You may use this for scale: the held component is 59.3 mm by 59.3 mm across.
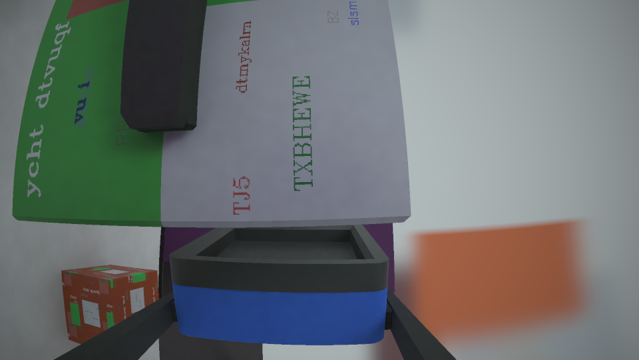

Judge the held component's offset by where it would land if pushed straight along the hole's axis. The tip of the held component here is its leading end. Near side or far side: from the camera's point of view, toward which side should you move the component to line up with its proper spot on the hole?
Far side
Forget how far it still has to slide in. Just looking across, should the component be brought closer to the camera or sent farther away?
farther away
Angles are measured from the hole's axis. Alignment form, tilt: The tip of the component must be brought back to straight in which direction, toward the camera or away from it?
The tip must be brought back 9° away from the camera.
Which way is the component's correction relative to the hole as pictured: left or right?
Right
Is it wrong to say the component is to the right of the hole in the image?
Yes
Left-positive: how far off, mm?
16.9 mm
